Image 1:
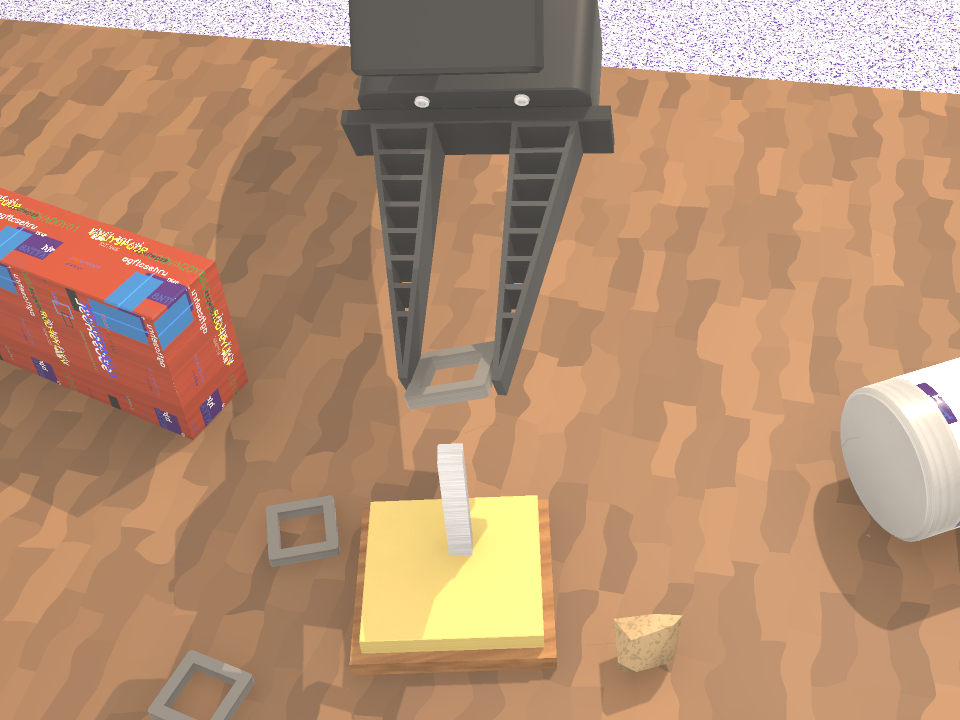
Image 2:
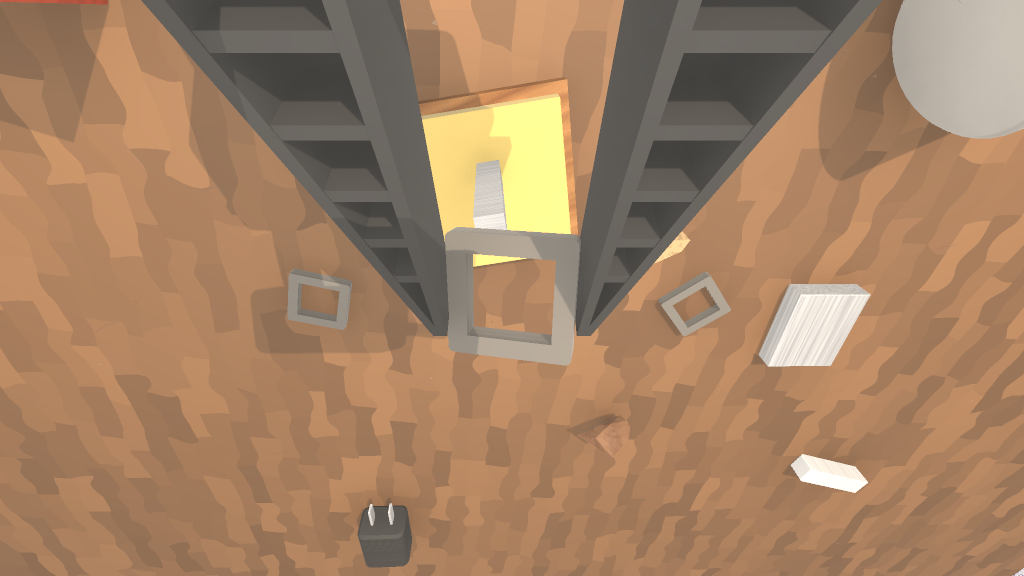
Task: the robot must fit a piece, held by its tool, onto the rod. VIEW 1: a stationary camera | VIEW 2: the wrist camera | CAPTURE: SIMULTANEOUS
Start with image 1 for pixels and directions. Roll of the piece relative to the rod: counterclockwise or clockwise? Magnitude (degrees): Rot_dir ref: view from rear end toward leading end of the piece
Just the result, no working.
8 degrees clockwise

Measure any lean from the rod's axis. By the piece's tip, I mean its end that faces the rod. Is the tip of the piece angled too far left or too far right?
Too far right

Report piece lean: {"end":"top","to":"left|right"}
{"end":"top","to":"left"}

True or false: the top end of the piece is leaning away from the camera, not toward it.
True

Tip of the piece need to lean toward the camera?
No
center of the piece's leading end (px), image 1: (456, 381)
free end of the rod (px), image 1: (450, 453)
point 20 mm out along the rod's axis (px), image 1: (445, 413)
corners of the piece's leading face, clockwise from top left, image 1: (426, 365), (503, 352), (488, 398), (408, 410)
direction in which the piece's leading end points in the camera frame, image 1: [0.29, 0.84, 0.47]
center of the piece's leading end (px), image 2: (514, 291)
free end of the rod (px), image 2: (491, 229)
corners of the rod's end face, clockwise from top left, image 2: (473, 217), (503, 213), (508, 240), (478, 245)
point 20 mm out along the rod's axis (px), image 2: (491, 264)
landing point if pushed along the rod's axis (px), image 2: (507, 225)
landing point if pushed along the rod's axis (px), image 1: (463, 451)

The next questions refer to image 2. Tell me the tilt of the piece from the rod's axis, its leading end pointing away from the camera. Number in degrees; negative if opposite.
14

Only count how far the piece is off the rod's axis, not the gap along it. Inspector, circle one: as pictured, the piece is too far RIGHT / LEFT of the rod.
Right

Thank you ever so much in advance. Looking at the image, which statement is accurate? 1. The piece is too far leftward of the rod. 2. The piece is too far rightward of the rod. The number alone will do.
2
